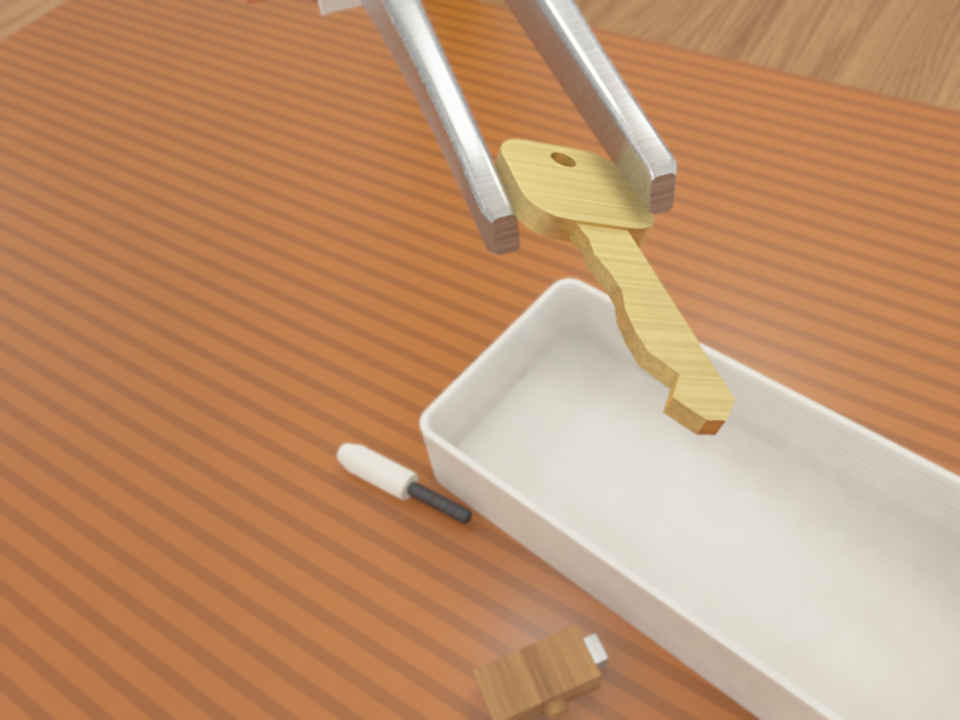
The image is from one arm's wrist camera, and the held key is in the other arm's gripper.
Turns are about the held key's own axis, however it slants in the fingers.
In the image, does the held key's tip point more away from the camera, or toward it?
Toward
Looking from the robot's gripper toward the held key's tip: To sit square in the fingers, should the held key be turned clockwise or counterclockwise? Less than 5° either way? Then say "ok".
Clockwise
